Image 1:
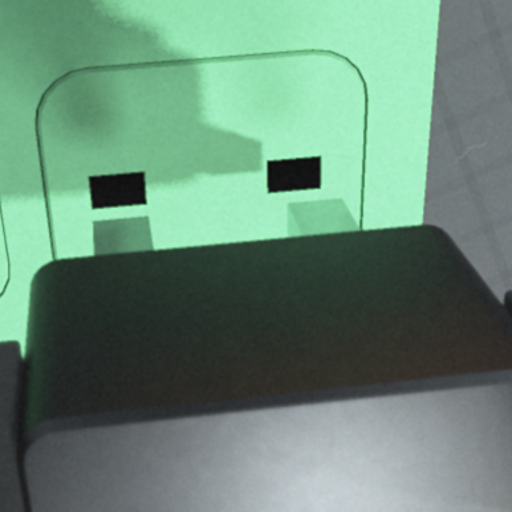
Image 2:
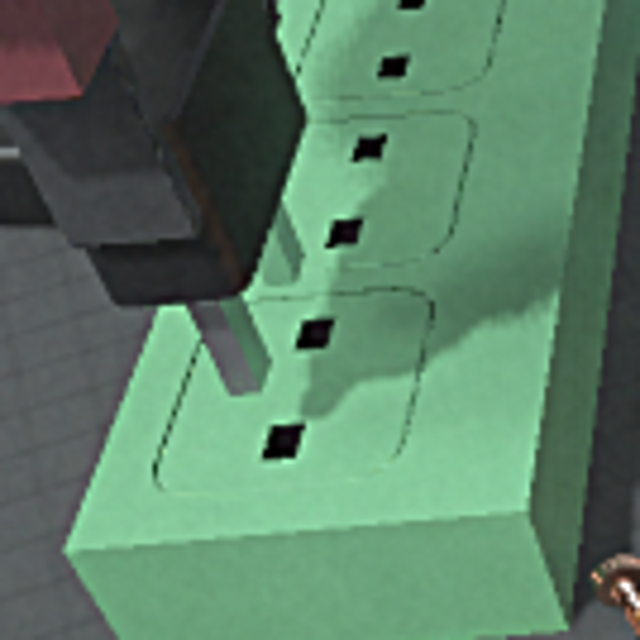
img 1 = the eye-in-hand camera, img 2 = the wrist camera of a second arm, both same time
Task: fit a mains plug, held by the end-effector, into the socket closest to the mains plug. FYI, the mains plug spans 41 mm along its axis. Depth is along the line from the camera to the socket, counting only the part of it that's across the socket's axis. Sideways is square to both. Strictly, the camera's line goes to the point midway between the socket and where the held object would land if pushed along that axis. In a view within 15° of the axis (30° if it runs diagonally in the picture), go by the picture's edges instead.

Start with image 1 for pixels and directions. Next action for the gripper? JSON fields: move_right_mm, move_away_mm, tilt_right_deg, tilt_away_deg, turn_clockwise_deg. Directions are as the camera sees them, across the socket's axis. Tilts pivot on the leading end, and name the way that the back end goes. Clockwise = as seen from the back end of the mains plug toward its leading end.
{"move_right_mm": 0.1, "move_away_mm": -0.2, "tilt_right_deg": 0, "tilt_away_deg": 0, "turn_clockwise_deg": 0}
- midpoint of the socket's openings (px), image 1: [206, 182]
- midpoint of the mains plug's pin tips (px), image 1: [218, 222]
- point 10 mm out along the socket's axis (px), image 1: [218, 220]
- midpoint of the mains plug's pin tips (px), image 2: [270, 326]
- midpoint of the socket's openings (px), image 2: [299, 386]
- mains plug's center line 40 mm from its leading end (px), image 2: [143, 43]
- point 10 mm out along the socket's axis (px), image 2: [272, 326]
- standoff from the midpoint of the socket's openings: 10.2 mm
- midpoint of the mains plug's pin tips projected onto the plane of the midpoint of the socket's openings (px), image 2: [297, 386]
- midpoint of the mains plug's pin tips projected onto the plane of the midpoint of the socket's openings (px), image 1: [206, 184]
